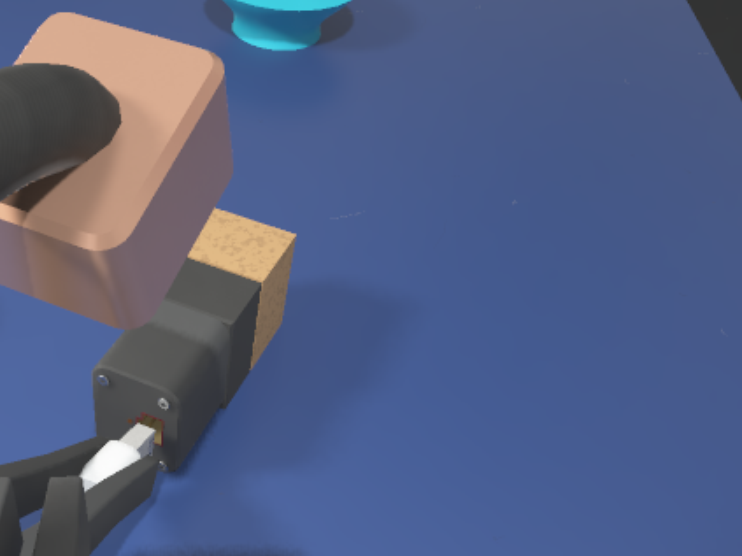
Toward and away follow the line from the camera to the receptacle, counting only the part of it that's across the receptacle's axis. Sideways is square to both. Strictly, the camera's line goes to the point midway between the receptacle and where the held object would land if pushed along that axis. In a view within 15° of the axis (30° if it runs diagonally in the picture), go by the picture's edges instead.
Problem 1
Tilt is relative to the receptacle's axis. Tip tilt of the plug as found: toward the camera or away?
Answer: As found, the tip is tilted 11° away from the camera.

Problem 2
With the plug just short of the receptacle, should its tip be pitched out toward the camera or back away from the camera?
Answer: Out toward the camera

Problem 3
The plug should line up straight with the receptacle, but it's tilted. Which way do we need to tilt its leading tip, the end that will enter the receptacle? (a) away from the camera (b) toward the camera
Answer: b

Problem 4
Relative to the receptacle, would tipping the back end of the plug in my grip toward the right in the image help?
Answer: Yes

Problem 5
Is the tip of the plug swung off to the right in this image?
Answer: Yes.

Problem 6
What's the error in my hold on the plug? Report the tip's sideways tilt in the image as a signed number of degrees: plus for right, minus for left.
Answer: 5°
